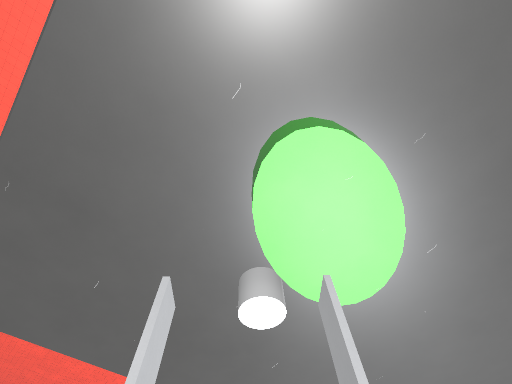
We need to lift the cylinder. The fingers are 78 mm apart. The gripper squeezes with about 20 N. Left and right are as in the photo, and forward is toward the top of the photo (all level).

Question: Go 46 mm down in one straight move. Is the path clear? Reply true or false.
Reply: false
